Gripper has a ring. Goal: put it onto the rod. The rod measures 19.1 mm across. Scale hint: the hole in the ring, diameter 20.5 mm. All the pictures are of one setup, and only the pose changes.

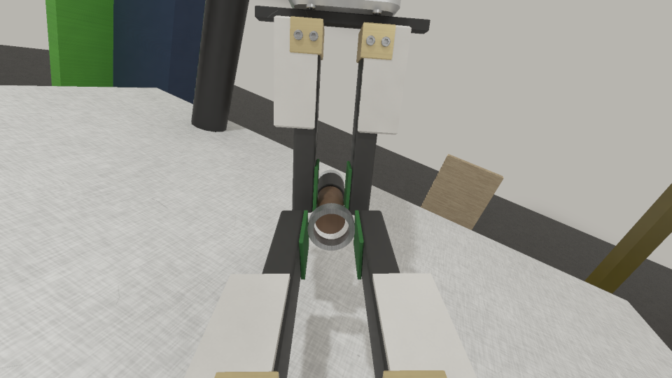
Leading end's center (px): (331, 223)
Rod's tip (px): (330, 220)
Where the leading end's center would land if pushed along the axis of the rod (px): (331, 215)

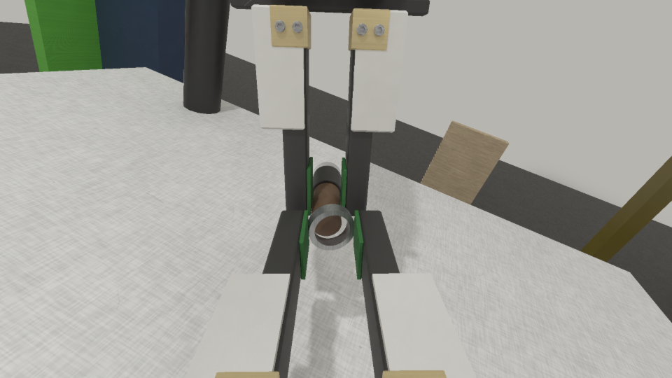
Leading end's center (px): (330, 223)
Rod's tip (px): (325, 223)
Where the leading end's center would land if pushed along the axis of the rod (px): (330, 219)

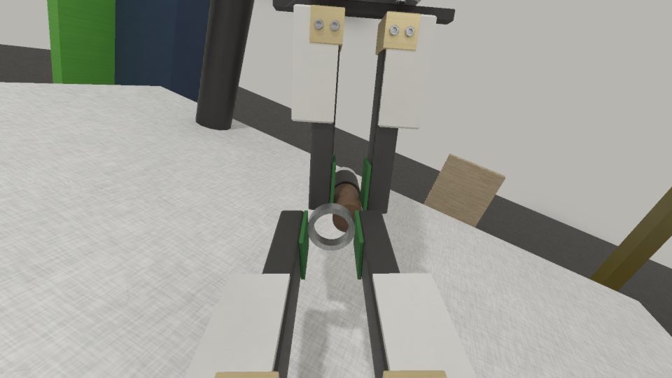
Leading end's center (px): (331, 223)
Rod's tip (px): (348, 218)
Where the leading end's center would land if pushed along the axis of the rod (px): (331, 219)

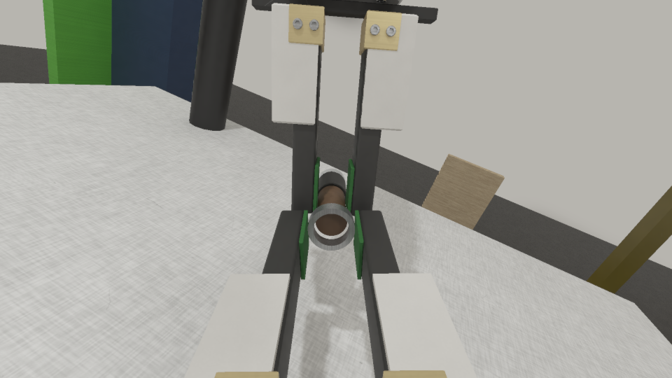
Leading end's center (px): (331, 223)
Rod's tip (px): (331, 221)
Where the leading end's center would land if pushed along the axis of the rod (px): (331, 221)

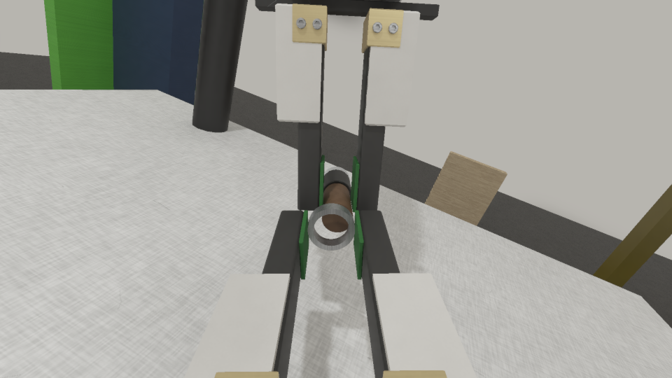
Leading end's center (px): (331, 223)
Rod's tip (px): (337, 218)
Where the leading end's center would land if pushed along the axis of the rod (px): (331, 220)

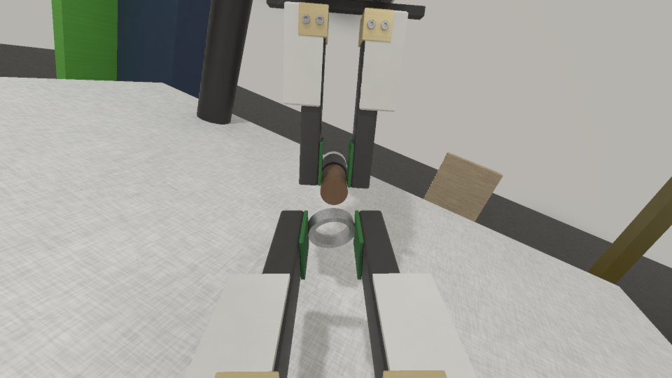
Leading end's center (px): (330, 223)
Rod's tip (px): (334, 192)
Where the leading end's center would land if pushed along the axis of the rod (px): (330, 201)

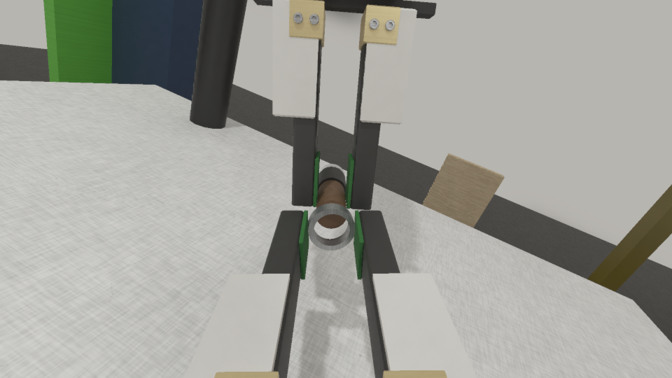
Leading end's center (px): (330, 223)
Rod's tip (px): (331, 214)
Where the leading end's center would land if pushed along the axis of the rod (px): (330, 219)

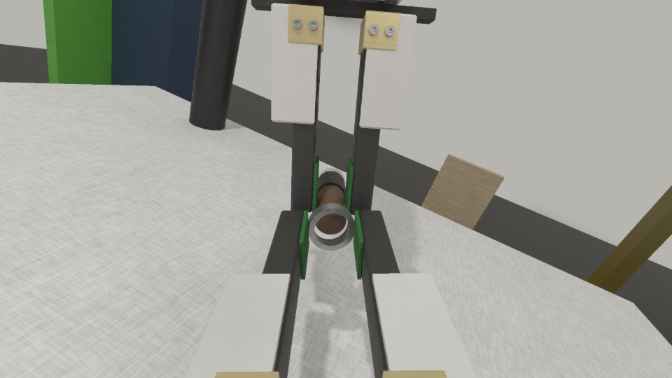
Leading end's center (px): (330, 223)
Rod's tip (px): (330, 220)
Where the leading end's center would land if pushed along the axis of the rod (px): (330, 221)
